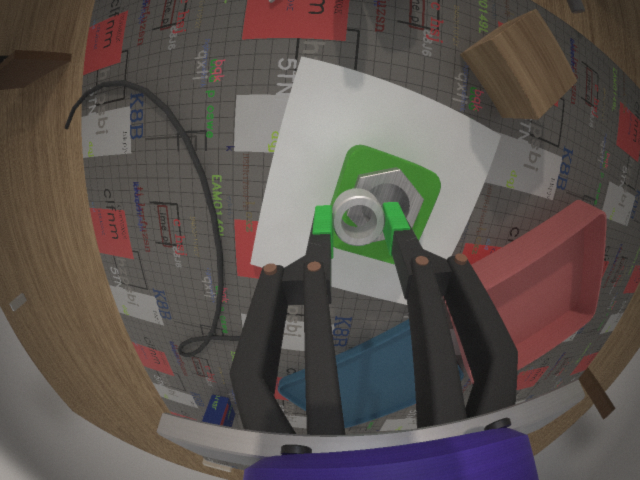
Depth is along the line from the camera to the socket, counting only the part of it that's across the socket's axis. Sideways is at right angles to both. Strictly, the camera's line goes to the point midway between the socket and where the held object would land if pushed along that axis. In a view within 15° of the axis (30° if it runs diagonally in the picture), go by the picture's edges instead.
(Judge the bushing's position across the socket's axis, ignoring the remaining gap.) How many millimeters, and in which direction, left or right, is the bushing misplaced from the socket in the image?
15.5 mm, left
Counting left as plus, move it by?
-15.5 mm
